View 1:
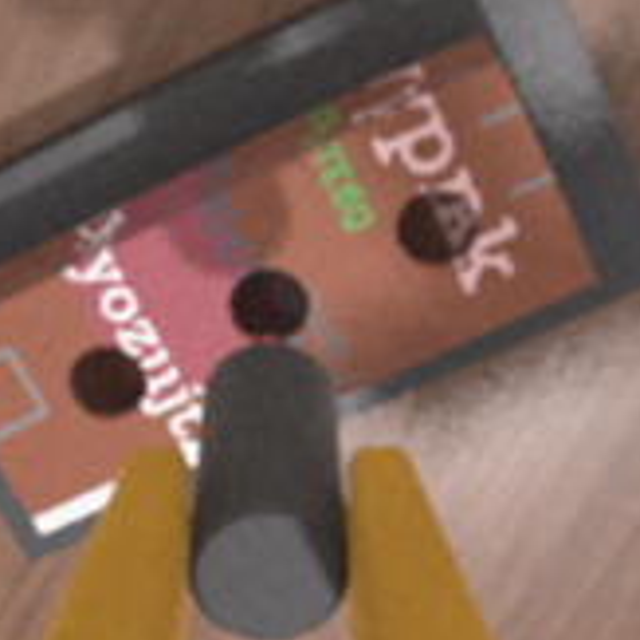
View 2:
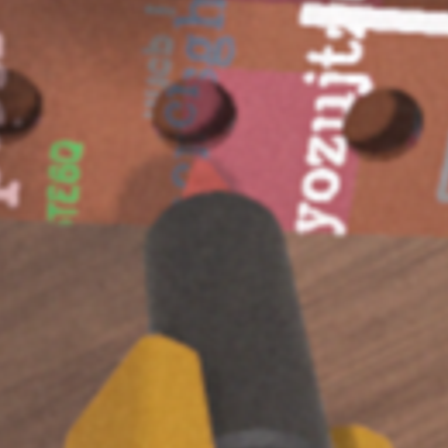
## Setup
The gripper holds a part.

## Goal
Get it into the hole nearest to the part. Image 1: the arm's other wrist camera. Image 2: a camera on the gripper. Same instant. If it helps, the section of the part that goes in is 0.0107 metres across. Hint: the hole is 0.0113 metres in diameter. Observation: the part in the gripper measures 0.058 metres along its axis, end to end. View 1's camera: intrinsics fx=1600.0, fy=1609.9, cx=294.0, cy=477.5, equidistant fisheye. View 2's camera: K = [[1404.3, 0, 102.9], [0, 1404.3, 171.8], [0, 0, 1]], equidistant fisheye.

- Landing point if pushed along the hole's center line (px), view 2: (193, 116)
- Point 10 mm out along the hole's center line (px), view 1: (269, 335)
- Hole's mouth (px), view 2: (194, 115)
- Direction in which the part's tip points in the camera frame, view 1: [-0.01, -0.46, 0.89]
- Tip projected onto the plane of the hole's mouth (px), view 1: (269, 306)
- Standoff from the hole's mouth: 13 mm
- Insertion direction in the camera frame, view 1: [-0.01, -0.46, 0.89]
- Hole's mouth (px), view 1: (269, 307)
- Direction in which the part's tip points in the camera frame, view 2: [-0.02, -0.51, 0.86]
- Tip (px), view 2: (201, 167)
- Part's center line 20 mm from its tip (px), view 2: (216, 260)
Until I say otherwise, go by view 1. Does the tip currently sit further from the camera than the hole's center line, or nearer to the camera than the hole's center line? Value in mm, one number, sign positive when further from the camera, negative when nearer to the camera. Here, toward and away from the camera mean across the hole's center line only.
0
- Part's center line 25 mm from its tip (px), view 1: (269, 428)
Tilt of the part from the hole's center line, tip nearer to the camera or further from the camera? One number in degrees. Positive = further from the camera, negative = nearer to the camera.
0
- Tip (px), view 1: (269, 343)
